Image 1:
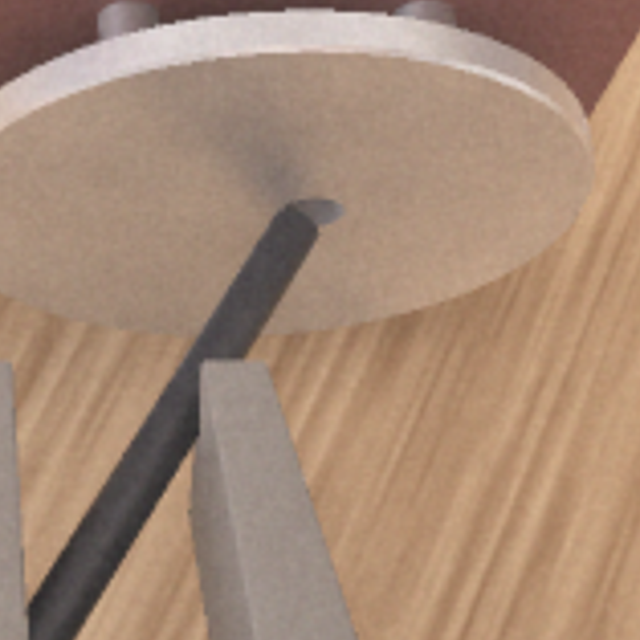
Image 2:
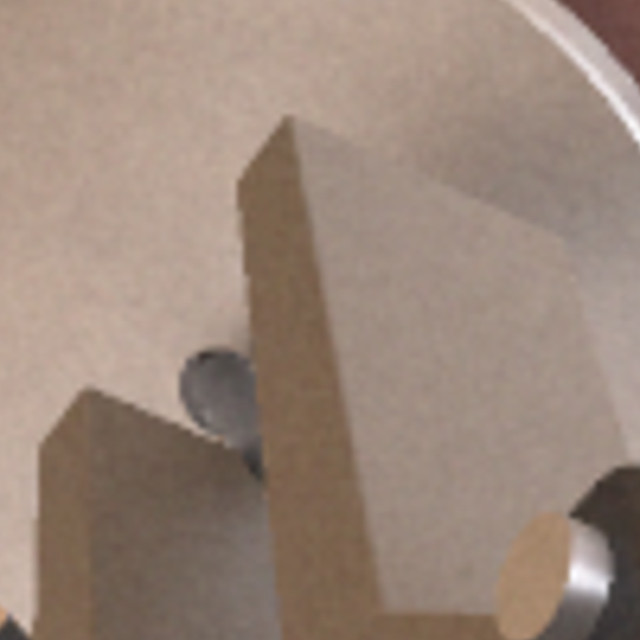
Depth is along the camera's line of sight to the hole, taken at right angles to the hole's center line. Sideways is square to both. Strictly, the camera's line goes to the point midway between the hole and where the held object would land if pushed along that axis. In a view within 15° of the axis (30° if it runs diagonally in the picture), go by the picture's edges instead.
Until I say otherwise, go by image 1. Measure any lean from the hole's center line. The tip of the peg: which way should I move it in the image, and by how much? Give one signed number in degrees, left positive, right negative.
28°

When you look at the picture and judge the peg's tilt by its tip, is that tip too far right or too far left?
The tip is too far right.

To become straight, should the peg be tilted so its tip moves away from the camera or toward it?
It should be tilted so its tip moves toward the camera.

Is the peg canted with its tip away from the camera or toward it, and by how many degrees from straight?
Tip away from the camera, 21°

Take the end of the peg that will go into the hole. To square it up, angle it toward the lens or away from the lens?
Toward the lens

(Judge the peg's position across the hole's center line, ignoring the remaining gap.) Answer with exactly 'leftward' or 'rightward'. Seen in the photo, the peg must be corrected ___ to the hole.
rightward

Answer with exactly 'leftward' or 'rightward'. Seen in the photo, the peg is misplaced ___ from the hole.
leftward
